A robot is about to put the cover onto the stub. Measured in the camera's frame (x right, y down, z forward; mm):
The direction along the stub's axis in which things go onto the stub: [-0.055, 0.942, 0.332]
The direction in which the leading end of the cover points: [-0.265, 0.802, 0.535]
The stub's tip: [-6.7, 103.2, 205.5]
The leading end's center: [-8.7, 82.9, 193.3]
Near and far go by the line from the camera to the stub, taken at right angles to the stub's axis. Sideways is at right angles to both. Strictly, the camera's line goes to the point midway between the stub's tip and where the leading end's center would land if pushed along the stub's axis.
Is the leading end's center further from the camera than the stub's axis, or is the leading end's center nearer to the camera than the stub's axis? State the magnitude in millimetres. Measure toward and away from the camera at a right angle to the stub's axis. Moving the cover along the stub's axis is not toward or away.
nearer, 5 mm
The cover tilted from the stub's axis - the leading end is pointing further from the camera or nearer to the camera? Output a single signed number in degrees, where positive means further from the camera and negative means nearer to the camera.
14
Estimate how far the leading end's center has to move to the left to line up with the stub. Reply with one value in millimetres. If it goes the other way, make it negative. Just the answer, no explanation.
-3
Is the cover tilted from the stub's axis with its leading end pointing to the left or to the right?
left
